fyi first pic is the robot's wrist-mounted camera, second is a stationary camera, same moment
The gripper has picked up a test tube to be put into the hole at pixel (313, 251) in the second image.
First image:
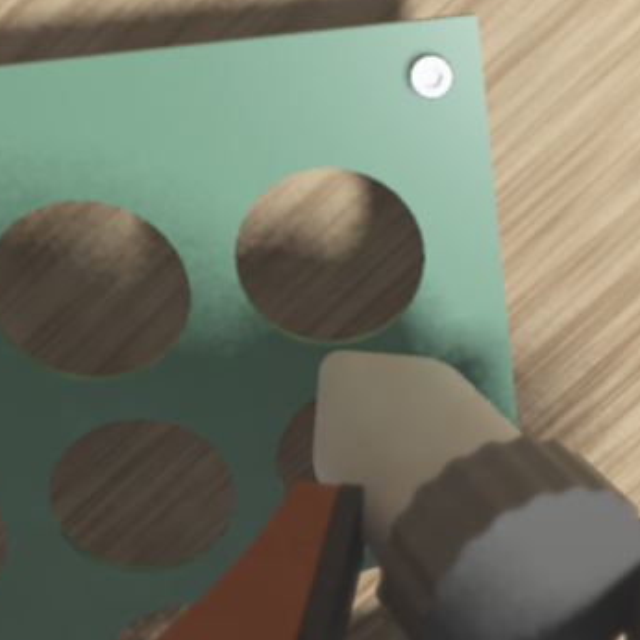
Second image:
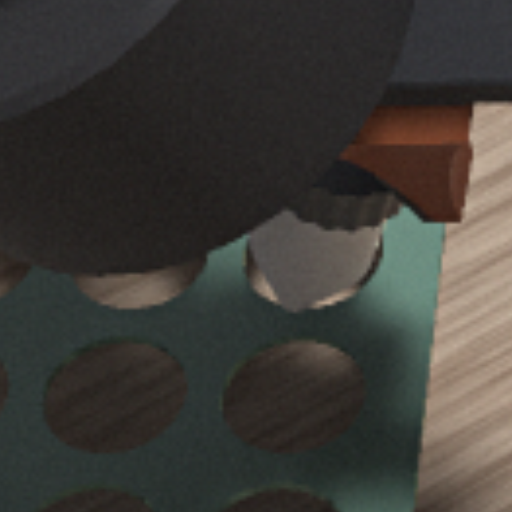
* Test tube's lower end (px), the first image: (338,368)
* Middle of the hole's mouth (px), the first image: (331,259)
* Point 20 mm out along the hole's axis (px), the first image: (339,331)
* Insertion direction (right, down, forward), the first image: [-0.21, -0.40, 0.89]
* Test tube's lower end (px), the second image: (293,298)
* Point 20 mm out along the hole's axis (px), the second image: (292,162)
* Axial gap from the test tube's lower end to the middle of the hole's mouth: 4 mm
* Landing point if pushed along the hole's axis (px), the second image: (296,314)
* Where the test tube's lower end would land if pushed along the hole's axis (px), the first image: (337,355)

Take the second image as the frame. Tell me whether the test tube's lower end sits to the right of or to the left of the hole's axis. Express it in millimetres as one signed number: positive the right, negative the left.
-4

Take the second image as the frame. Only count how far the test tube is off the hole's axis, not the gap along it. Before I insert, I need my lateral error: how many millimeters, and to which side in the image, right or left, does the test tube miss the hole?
4 mm, left

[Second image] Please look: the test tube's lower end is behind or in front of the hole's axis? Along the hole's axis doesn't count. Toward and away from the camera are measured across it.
In front

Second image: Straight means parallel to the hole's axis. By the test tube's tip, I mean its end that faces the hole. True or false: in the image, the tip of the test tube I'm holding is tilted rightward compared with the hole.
False

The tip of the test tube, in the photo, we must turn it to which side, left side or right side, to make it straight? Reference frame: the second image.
right

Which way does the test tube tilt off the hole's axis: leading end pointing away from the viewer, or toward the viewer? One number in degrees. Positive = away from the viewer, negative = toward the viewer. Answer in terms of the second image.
+11

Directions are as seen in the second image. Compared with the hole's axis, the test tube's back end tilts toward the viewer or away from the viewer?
Toward

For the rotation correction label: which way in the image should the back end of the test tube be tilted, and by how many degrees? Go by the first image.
Left, 19°

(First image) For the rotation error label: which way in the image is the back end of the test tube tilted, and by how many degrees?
Right, 19°

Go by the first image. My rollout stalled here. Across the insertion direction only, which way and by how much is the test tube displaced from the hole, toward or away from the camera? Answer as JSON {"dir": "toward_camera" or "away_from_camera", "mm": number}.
{"dir": "away_from_camera", "mm": 11}

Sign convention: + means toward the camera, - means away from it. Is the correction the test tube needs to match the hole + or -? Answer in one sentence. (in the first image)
The correction is +.
